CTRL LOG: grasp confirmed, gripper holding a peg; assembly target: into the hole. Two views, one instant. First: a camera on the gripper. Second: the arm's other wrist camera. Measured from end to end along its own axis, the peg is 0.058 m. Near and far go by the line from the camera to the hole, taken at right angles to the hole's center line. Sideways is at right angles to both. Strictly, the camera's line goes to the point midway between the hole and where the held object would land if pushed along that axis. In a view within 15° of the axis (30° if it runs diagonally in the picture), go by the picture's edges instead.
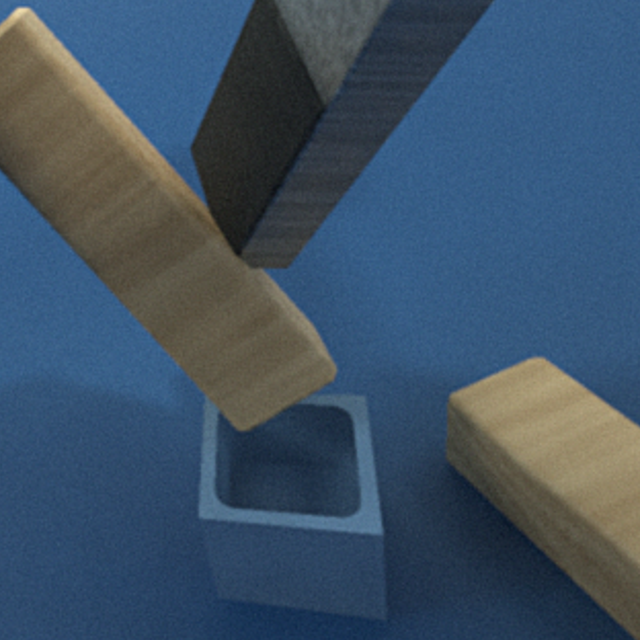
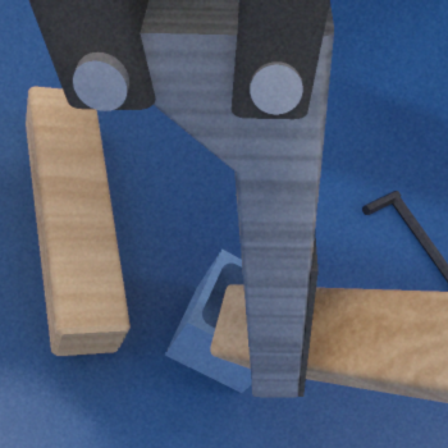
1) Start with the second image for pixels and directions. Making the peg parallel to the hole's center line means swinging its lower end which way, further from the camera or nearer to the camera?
nearer

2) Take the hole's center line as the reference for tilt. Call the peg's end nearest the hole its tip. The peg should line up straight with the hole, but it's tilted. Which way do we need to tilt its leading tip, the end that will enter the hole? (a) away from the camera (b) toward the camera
b

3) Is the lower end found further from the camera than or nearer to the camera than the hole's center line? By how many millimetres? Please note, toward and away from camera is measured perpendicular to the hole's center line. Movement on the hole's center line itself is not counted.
nearer, 7.6 mm

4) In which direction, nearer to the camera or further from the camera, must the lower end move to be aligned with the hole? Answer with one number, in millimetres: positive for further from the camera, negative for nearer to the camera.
7.6

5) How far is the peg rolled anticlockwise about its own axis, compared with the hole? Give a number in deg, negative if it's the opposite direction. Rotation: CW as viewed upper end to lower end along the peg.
17

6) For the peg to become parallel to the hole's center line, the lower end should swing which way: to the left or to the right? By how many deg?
right, 33°

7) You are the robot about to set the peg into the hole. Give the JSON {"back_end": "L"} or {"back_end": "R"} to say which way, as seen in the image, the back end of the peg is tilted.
{"back_end": "R"}
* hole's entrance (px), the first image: (284, 455)
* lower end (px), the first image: (280, 380)
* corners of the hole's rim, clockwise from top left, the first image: (217, 401), (351, 405), (364, 519), (213, 506)
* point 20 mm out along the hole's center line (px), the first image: (268, 345)
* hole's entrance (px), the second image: (247, 306)
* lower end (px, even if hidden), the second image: (241, 328)
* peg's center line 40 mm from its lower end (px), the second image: (419, 347)
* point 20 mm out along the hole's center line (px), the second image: (285, 261)
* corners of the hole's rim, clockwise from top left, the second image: (226, 258), (292, 294), (268, 355), (198, 319)
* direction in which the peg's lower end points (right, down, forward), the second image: [-0.70, -0.09, 0.71]
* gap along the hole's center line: 4.7 mm
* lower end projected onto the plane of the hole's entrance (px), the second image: (233, 337)
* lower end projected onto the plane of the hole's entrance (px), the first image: (283, 404)
